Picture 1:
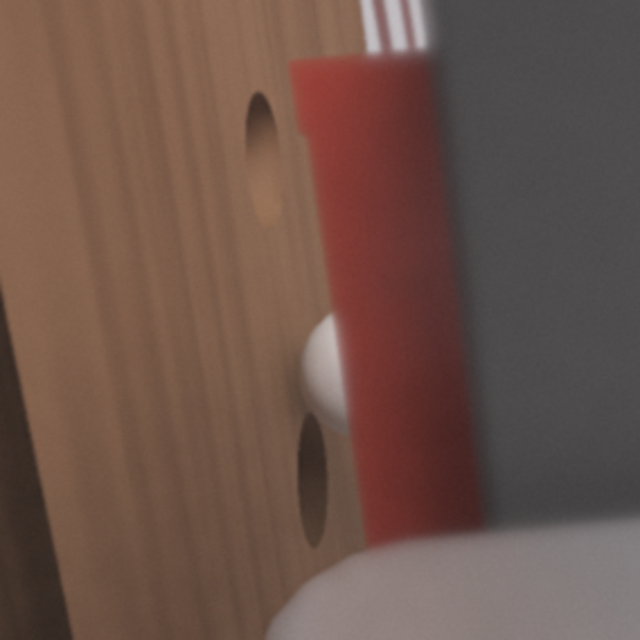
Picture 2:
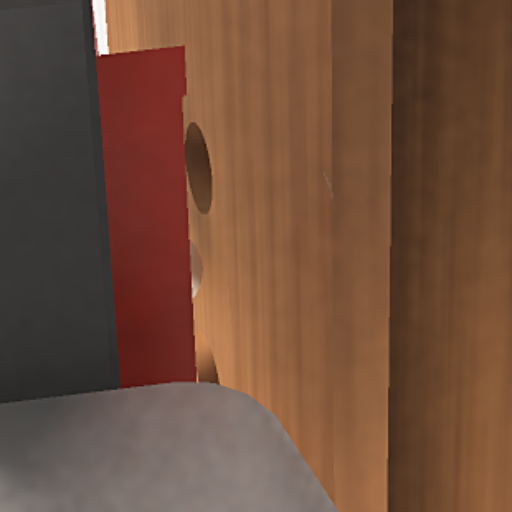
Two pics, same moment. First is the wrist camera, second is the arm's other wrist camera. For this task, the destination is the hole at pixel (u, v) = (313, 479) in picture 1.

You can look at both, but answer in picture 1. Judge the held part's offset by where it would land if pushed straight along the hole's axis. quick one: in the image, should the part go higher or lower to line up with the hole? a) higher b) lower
b

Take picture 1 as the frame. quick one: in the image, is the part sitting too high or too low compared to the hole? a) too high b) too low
a

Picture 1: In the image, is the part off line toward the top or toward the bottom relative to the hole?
Toward the top

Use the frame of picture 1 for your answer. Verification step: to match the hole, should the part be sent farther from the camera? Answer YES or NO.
YES

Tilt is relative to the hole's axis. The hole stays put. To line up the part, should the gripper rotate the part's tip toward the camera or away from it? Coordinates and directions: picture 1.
Rotate the tip 2° away from the camera.

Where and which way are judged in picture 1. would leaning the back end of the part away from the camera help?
no
